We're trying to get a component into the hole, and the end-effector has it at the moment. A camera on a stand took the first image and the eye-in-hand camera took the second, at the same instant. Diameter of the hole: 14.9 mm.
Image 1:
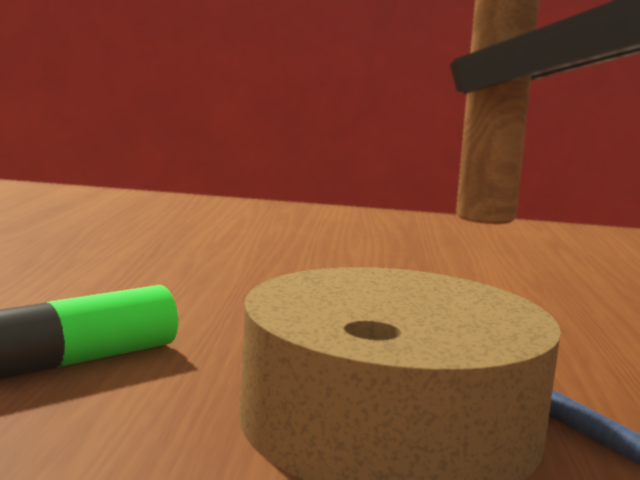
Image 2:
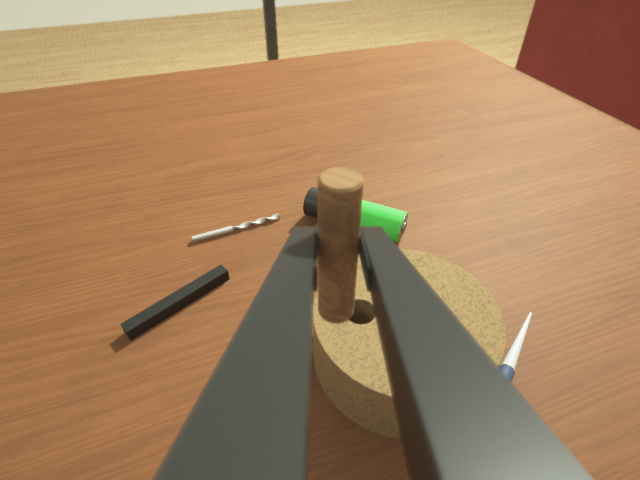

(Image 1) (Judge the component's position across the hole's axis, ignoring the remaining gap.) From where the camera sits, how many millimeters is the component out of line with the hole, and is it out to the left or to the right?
24.0 mm, to the right
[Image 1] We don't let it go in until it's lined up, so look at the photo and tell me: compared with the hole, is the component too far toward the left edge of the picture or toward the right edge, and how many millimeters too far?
Toward the right edge, 24.0 mm
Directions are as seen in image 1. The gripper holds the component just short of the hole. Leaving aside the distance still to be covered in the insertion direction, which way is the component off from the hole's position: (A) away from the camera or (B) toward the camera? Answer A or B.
B
